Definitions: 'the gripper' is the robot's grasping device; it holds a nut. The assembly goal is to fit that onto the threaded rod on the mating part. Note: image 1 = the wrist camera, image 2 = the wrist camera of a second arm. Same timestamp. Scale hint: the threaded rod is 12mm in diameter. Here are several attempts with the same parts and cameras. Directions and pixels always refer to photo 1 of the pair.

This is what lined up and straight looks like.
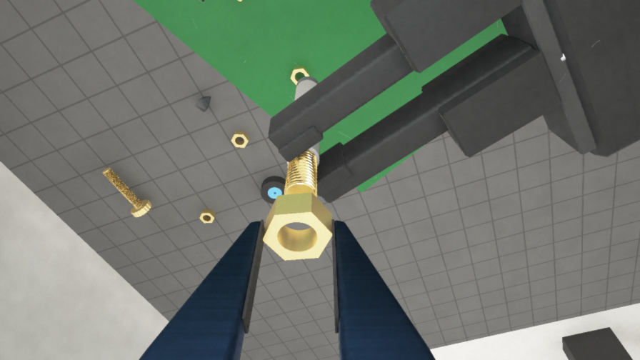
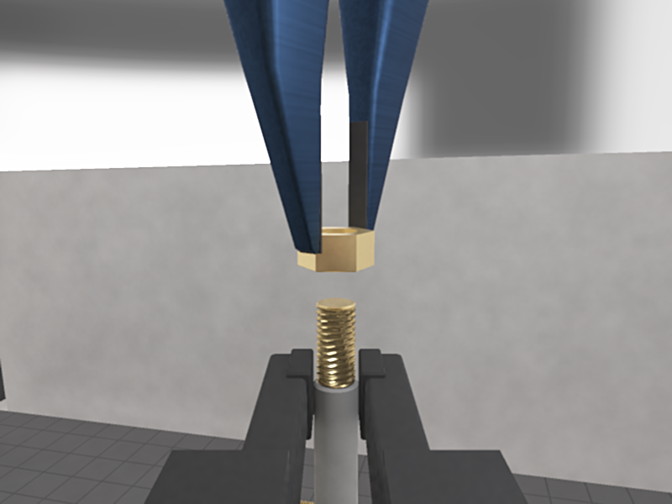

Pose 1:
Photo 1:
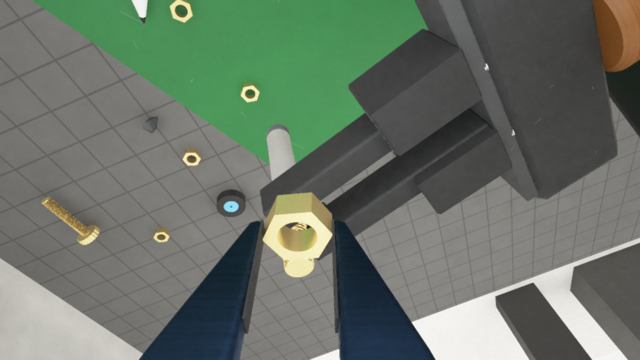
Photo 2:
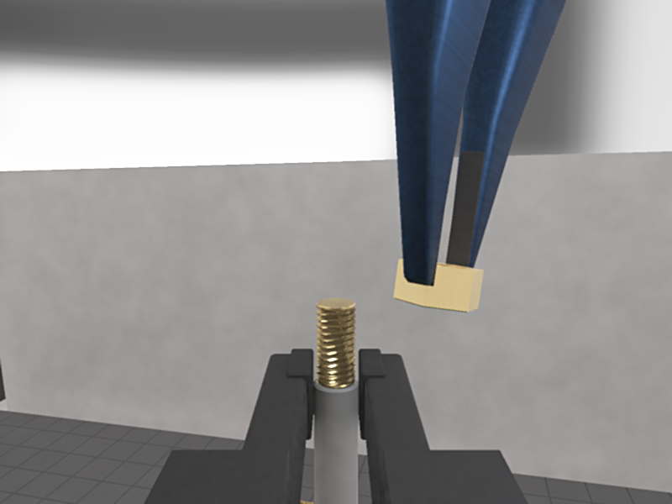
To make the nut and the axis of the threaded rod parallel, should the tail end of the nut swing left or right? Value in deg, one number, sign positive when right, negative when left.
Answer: 9
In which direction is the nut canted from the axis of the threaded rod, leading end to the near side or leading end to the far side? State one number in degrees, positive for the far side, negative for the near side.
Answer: 3
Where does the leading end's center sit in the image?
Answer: (298, 216)
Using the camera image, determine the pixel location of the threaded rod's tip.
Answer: (299, 268)

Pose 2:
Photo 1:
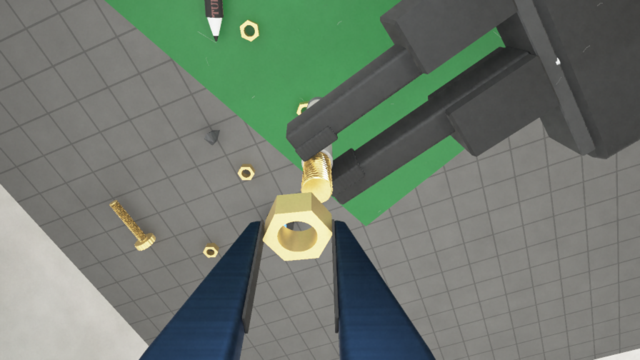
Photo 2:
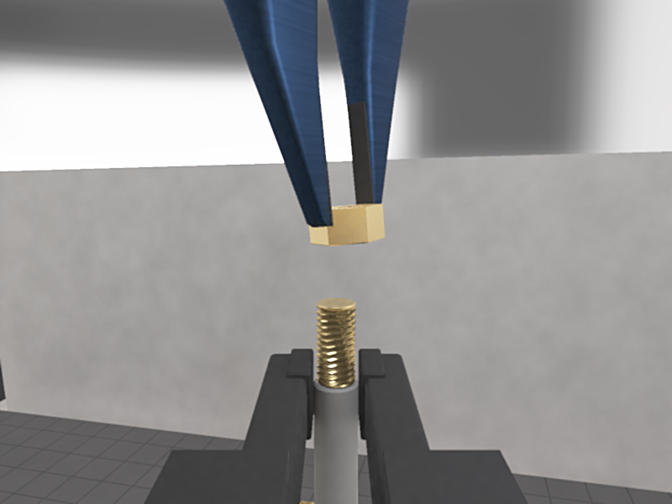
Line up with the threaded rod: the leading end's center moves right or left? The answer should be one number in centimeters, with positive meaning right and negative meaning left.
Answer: 0.6
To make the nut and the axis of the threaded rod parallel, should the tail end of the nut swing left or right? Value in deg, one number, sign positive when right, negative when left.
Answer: -2
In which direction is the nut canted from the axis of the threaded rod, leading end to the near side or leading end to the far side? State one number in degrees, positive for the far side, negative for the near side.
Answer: -5
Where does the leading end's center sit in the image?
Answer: (298, 216)
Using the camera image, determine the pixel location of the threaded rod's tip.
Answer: (316, 191)

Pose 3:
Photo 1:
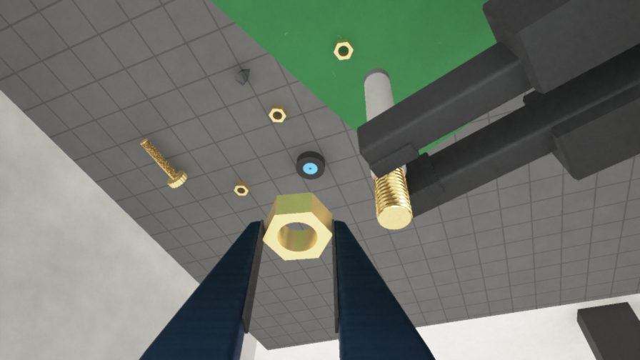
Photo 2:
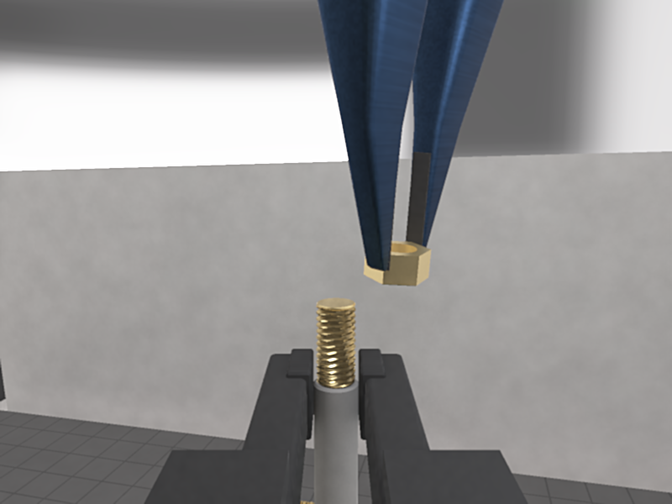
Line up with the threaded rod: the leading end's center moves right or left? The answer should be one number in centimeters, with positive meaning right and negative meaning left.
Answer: 3.2
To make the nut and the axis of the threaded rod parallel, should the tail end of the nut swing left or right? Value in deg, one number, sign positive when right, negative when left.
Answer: -3
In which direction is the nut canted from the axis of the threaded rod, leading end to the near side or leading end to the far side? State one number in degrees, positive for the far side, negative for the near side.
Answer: 6
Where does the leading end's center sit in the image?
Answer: (298, 216)
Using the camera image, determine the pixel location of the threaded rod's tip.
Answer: (394, 218)
